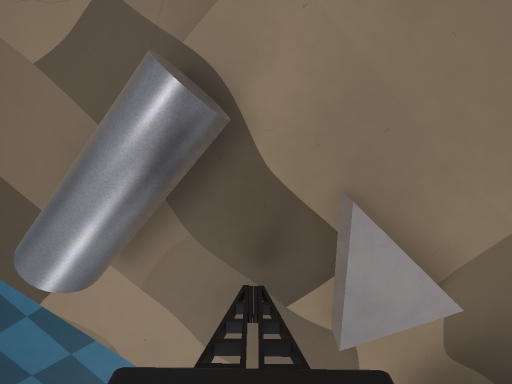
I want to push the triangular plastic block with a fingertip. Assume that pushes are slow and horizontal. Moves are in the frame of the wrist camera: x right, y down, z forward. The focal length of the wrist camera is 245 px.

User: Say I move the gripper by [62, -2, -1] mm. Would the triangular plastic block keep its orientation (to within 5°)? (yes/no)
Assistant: yes

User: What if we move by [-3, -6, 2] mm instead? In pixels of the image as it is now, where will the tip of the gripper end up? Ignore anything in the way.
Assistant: [247, 276]

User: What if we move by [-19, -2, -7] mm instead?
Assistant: [214, 292]
